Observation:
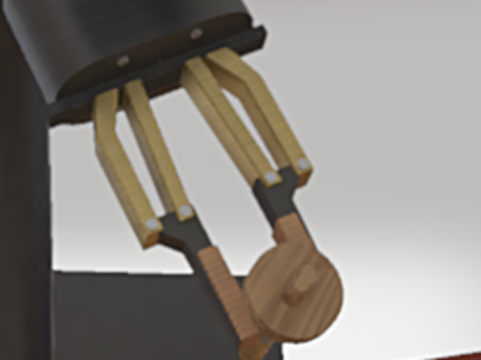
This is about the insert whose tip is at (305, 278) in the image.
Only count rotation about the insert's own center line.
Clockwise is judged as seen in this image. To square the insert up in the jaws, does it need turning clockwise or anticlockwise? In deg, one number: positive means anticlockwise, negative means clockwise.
-31.0
